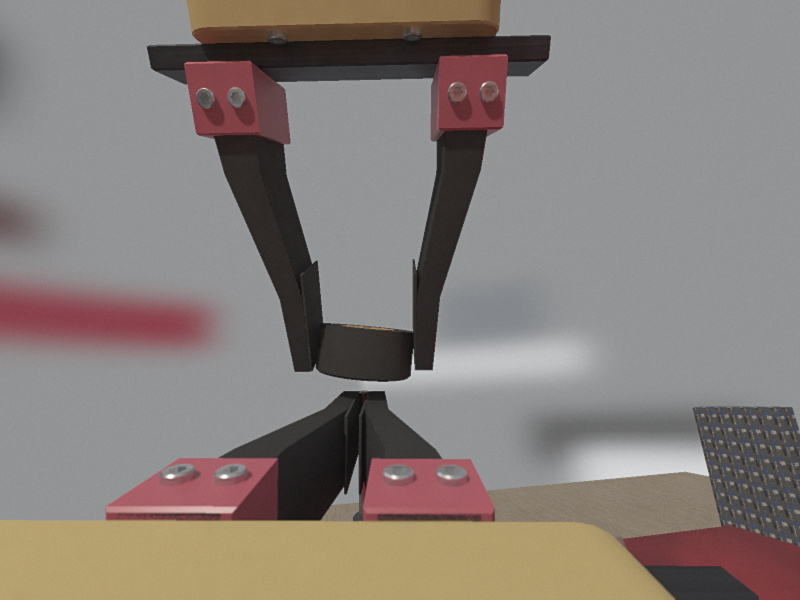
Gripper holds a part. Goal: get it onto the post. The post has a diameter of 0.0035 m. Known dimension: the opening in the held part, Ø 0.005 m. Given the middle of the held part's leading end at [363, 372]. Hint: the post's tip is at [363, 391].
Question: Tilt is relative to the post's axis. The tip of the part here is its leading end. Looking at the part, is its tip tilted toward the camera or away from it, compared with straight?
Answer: toward

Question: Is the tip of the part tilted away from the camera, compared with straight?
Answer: No

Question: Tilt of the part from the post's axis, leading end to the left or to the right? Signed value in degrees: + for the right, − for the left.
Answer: -5

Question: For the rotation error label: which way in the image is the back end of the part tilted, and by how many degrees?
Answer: Right, 5°

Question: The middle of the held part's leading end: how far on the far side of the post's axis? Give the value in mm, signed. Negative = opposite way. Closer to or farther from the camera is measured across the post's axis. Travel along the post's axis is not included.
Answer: -2

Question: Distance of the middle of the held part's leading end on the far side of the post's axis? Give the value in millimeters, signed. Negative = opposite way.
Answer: -2

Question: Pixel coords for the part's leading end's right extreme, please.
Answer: [410, 376]

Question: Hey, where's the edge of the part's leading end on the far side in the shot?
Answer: [363, 366]

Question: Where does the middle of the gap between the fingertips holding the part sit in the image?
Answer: [366, 356]

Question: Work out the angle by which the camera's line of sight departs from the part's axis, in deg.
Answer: 81°

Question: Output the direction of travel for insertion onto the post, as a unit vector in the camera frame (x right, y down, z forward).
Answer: [-0.01, 1.00, 0.02]

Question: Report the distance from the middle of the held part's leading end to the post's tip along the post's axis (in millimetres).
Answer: 7 mm

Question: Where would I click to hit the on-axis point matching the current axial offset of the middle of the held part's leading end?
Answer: [363, 371]

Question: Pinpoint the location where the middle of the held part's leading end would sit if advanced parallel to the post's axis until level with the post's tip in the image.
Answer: [363, 392]

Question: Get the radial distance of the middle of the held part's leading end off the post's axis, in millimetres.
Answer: 2 mm
